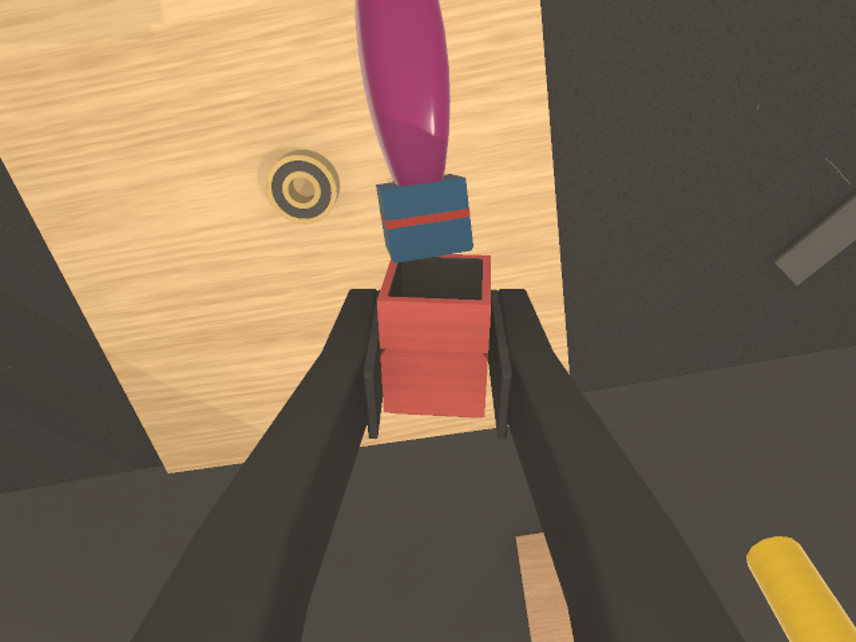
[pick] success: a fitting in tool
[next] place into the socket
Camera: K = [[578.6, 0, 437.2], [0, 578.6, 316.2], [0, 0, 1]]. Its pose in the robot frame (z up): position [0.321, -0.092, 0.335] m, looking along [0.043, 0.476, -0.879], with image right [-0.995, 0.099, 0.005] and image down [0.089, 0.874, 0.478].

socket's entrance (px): (438, 276)
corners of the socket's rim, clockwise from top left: (401, 256), (481, 259), (480, 299), (389, 295)
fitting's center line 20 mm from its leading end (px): (410, 124)
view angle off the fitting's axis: 79 degrees
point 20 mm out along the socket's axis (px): (438, 161)
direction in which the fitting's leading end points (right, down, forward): [0.13, 0.94, 0.30]
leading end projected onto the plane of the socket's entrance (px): (427, 279)
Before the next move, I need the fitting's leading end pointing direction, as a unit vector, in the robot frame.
[-0.03, 0.98, 0.19]
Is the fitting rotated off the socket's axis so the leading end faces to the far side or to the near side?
near side
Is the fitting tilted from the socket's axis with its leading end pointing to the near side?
yes
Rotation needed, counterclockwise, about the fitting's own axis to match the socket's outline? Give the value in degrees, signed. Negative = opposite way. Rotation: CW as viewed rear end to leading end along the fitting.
-15
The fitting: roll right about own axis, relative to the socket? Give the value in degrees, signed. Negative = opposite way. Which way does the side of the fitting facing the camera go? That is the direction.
15
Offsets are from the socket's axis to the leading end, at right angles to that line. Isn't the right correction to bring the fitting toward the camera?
No
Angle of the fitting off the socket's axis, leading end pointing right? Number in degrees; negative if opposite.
7
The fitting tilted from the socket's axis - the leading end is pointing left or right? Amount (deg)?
7 degrees right
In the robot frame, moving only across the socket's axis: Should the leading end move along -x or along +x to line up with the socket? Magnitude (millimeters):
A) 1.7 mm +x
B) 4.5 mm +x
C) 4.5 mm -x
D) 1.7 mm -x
D
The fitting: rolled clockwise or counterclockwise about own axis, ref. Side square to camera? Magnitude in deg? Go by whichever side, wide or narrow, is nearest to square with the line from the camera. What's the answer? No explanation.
7 degrees counterclockwise
